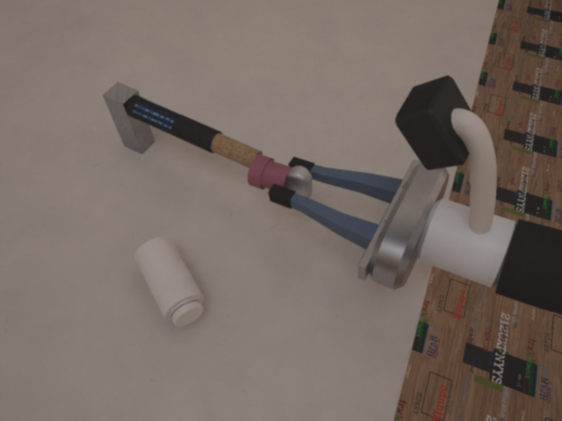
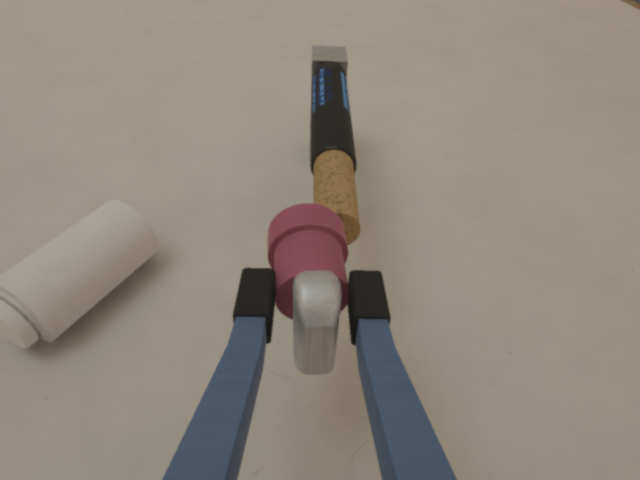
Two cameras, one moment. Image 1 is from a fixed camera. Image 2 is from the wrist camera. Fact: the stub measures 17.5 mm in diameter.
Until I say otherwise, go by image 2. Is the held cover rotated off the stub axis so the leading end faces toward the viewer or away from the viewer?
Away
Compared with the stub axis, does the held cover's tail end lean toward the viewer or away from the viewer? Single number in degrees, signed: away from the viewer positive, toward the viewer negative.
-2.3
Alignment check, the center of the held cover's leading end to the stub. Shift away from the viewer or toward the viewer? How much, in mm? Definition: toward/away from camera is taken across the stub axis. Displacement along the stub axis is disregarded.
3.3 mm away
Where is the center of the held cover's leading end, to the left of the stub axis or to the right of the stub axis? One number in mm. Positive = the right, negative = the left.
-11.2
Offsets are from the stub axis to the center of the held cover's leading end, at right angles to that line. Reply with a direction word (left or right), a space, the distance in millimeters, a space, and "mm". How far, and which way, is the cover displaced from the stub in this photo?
left 11.2 mm
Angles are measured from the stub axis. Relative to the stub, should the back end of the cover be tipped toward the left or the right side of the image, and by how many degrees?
Toward the left side, 4.9 degrees
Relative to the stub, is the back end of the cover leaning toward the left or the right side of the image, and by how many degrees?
Toward the right side, 4.9 degrees
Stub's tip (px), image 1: (257, 160)
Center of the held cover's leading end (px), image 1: (254, 169)
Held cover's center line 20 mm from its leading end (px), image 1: (276, 177)
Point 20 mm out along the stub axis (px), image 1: (277, 169)
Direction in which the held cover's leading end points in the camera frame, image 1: [-0.91, -0.32, 0.27]
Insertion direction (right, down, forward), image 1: [-0.87, -0.41, 0.27]
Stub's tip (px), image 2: (336, 230)
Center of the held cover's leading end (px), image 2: (306, 233)
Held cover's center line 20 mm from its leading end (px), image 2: (310, 273)
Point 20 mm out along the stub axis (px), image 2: (338, 270)
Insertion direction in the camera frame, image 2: [-0.01, -0.69, 0.73]
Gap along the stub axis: 4.7 mm
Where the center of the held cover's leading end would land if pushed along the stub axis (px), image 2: (306, 224)
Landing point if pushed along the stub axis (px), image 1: (250, 167)
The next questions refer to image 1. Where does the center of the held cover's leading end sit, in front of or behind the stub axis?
In front
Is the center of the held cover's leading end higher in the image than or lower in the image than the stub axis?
Lower
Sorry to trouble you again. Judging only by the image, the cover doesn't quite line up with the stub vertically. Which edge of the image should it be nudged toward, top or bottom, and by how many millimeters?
Top, 7.9 mm
